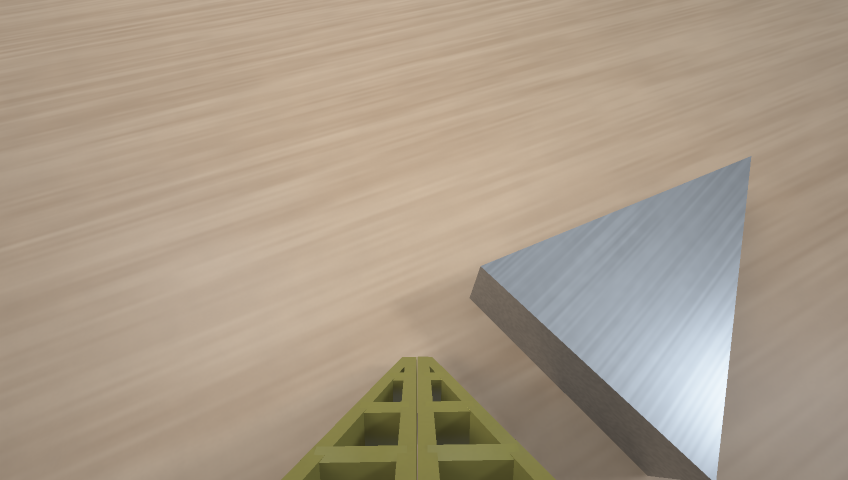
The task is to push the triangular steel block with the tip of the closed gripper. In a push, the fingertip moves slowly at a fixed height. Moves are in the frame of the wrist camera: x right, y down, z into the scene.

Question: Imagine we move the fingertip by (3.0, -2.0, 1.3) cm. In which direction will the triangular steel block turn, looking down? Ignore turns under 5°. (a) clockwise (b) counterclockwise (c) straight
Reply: a

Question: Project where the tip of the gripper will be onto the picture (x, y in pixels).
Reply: (513, 286)

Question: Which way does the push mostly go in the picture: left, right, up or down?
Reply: right

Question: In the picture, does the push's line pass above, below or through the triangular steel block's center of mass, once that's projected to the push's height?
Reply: Above it

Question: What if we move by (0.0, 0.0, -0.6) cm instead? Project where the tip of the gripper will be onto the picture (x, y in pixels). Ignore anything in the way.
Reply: (416, 372)

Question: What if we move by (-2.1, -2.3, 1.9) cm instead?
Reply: (356, 271)
